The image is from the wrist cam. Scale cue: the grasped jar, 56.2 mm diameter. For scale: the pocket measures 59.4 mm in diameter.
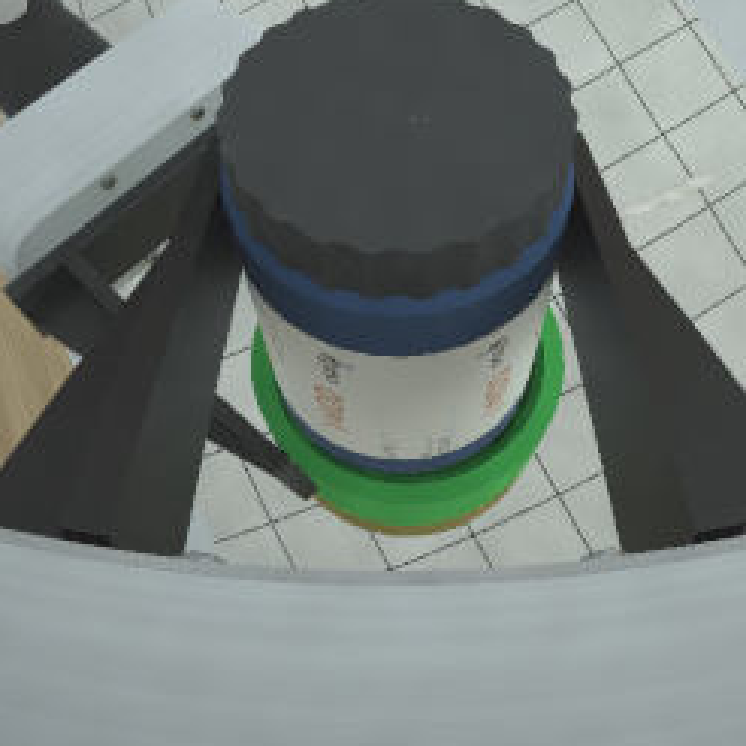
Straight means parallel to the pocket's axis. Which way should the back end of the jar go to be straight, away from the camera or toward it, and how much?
Toward the camera, 5 degrees.
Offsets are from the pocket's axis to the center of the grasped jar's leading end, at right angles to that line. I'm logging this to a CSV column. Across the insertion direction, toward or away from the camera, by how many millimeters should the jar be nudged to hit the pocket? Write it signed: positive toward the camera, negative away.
-3
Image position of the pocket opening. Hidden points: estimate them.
(407,355)
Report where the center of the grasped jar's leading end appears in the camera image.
(402,362)
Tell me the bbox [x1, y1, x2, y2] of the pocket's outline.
[279, 247, 534, 475]
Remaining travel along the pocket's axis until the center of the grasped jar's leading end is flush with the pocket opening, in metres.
0.004 m
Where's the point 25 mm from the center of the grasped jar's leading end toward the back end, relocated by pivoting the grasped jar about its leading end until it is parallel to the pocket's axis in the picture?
(402,320)
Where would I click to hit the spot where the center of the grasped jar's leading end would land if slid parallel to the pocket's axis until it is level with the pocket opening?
(402,367)
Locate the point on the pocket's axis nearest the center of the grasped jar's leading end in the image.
(407,350)
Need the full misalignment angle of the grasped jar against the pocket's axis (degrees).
5°
